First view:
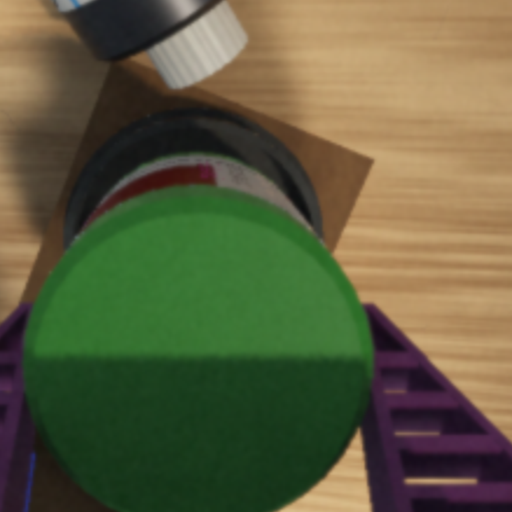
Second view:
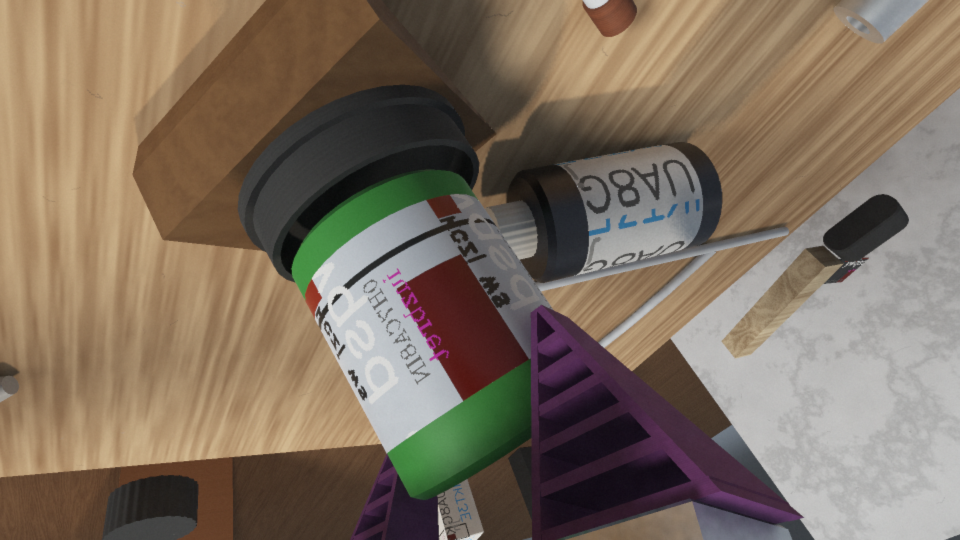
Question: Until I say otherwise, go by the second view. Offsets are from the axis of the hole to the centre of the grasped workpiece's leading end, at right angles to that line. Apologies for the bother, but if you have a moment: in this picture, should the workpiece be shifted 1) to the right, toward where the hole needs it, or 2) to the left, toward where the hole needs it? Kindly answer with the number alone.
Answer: 1
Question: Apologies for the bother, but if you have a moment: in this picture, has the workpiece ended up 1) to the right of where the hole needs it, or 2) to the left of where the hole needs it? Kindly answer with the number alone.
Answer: 2
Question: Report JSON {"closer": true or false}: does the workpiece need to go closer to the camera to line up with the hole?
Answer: {"closer": false}
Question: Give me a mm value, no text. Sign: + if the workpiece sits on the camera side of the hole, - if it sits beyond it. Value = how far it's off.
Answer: 1.3
